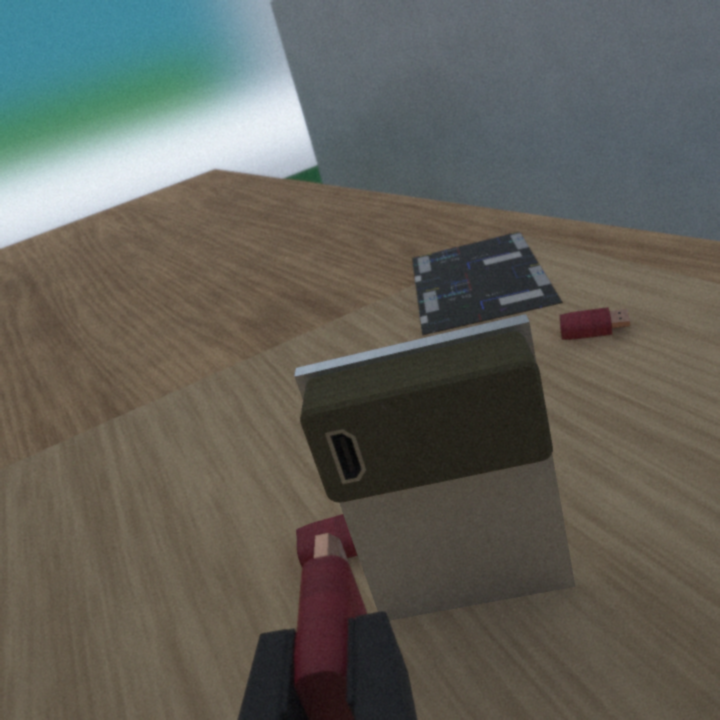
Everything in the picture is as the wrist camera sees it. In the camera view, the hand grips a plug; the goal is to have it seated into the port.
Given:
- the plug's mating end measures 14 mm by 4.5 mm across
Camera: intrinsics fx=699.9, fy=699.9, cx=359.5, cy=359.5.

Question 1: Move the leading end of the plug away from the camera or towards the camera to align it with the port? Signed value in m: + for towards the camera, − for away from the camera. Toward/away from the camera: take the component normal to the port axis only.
-0.004
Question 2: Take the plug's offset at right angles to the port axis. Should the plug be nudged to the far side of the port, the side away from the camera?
Yes
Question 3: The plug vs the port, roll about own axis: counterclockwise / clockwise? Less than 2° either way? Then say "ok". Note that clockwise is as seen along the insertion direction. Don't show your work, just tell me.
ok
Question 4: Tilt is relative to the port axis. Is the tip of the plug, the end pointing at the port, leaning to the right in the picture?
No
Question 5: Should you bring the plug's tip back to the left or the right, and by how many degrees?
The right, 2°
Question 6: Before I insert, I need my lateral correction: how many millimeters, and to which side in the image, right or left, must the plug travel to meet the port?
1 mm, right
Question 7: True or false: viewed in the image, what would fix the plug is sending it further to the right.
True
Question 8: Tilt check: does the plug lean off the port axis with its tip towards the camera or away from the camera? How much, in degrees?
Towards, 1°
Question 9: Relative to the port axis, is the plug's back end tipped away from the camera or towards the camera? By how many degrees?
Away, 1°
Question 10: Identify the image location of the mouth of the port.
(347, 456)
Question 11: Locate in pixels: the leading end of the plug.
(335, 557)
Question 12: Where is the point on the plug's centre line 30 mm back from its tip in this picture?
(332, 685)
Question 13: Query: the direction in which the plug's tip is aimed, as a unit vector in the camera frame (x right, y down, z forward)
[-0.01, -0.47, 0.88]
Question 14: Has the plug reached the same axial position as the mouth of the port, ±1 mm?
No
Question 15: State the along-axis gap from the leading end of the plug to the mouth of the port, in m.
0.042 m
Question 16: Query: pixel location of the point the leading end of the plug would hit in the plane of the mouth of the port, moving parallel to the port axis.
(342, 443)
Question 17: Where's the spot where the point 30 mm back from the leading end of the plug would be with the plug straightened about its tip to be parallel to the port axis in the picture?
(327, 683)
